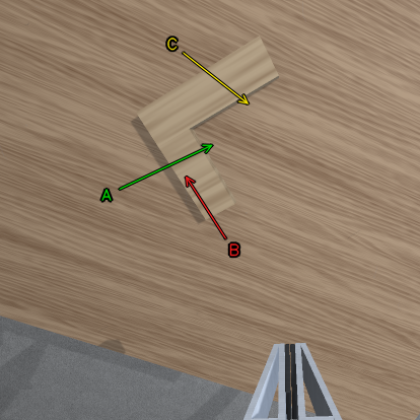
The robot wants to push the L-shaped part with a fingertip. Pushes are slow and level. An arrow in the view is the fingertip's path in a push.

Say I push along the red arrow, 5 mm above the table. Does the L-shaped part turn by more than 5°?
Yes
